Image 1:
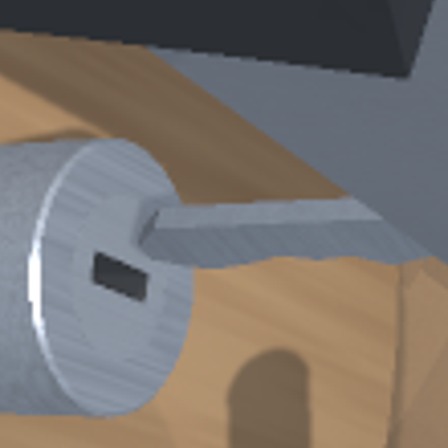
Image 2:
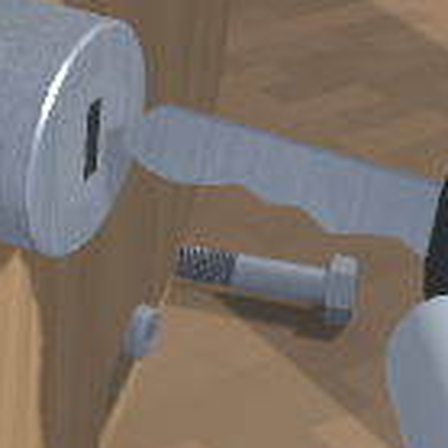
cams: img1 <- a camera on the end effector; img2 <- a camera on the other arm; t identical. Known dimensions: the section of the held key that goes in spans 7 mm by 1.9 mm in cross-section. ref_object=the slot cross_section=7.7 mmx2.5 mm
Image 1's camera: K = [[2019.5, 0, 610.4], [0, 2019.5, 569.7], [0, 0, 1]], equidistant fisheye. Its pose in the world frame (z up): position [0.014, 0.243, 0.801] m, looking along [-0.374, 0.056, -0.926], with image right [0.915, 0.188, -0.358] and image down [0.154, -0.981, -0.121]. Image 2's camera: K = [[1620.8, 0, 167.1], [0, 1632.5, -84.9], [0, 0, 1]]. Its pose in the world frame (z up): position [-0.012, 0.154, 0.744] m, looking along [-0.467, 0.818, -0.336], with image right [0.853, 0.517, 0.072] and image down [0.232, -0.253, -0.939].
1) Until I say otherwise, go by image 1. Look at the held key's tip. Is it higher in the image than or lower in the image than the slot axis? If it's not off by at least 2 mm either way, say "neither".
higher
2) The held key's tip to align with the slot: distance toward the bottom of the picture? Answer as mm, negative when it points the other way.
3
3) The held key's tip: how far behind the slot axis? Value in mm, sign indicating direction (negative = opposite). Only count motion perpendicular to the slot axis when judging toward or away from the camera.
1
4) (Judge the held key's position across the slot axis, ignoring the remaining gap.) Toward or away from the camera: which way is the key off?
Away from the camera
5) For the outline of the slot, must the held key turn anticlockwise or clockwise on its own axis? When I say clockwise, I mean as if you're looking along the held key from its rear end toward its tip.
anticlockwise
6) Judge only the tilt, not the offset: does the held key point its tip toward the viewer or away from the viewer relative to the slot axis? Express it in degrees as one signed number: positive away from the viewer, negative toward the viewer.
-2
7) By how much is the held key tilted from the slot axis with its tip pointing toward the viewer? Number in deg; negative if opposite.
2
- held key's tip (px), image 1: (146,242)
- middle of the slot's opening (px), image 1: (120,277)
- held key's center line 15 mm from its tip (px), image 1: (313,235)
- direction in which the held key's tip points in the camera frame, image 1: [-0.94, -0.04, 0.34]
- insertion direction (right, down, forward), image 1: [-0.93, -0.06, 0.37]
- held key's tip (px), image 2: (127,132)
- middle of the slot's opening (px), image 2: (92,139)
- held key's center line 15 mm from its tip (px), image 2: (278,178)
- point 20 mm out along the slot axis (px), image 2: (295,200)
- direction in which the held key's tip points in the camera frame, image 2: [-0.91, -0.22, 0.36]
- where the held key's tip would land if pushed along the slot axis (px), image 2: (106,126)
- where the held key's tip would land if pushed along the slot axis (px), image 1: (124,243)
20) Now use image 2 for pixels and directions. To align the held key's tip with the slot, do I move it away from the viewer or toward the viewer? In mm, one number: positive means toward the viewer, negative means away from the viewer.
2
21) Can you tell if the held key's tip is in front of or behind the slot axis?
behind
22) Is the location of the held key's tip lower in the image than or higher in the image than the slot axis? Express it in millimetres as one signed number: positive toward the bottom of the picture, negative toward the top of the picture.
-1
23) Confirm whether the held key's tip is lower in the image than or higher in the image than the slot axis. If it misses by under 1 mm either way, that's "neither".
higher
